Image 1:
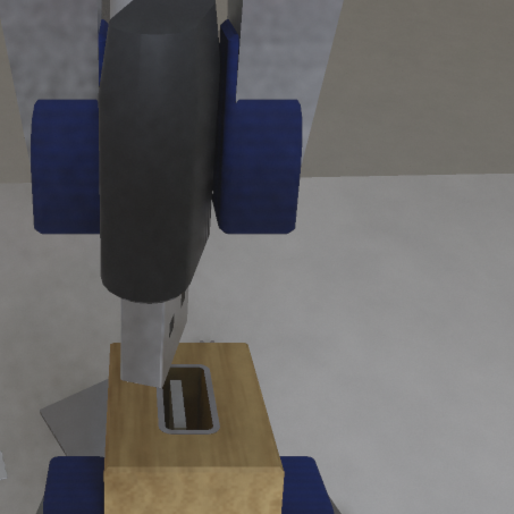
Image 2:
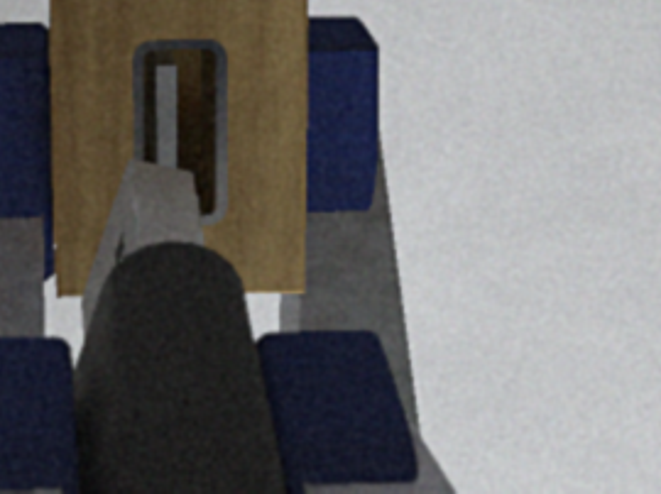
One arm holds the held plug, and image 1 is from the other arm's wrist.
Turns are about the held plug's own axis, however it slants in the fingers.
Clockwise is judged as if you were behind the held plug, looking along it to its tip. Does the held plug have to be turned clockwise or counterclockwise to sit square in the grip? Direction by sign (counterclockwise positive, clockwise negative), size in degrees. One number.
16

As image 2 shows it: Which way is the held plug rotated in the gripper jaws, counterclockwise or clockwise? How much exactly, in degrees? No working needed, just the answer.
16° clockwise

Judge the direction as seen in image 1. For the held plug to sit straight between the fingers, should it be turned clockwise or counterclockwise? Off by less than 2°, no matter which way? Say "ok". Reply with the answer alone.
counterclockwise
